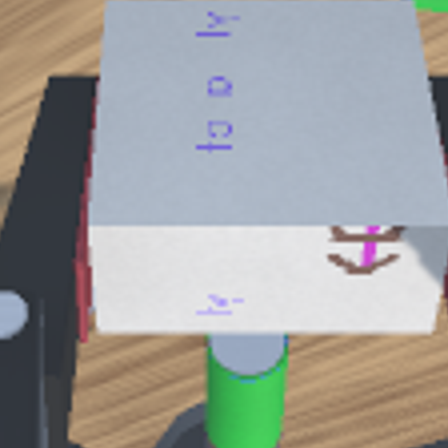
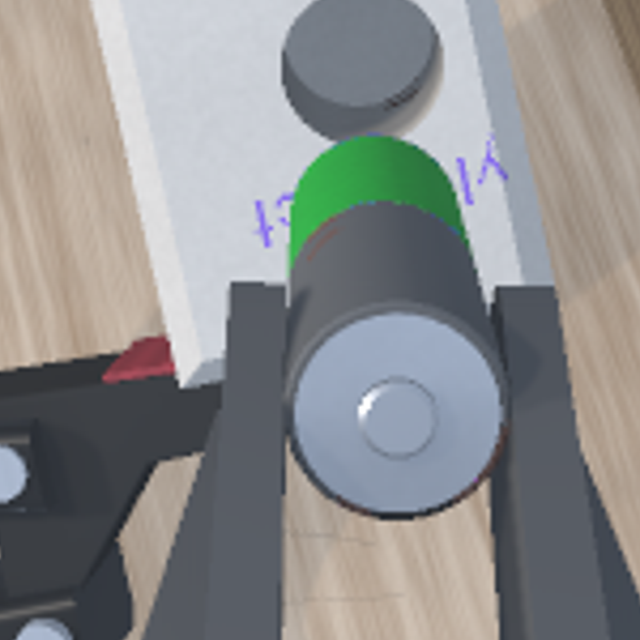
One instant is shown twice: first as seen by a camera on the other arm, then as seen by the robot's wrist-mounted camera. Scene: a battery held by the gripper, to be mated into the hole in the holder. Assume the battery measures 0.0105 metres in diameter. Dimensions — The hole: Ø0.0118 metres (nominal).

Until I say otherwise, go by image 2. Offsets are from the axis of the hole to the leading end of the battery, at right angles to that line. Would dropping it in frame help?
No

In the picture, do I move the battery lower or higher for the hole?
Move it higher in the picture.
